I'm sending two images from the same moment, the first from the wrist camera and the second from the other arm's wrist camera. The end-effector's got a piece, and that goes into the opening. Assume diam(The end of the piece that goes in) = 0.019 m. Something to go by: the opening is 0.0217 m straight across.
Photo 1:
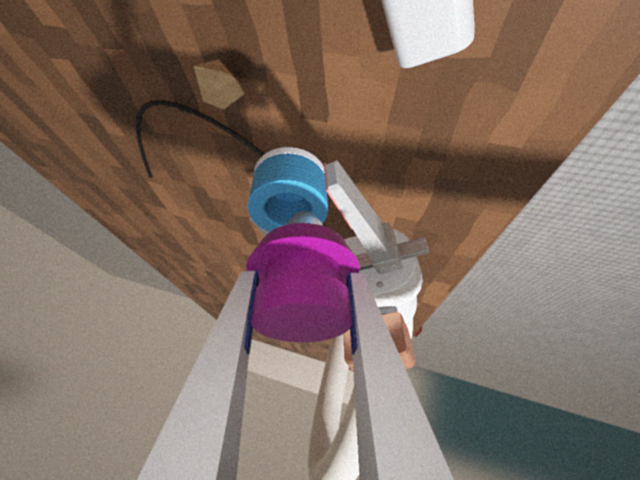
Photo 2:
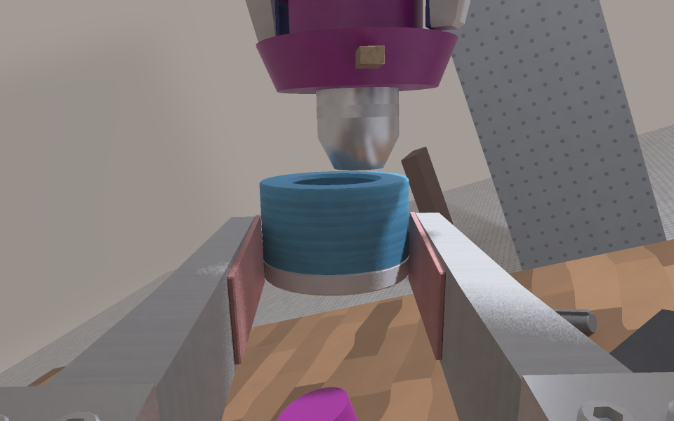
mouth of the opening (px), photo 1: (288, 211)
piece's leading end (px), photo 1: (304, 219)
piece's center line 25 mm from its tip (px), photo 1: (303, 265)
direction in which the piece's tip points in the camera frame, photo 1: [-0.01, -0.79, 0.62]
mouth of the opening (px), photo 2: (334, 178)
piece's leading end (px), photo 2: (358, 167)
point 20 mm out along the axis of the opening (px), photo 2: (331, 96)
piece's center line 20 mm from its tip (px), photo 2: (356, 80)
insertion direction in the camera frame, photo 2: [0.03, 0.98, 0.18]
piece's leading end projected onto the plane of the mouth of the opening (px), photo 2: (359, 180)
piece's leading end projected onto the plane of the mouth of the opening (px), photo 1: (304, 215)
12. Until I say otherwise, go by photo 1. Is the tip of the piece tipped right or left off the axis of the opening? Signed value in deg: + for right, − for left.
0
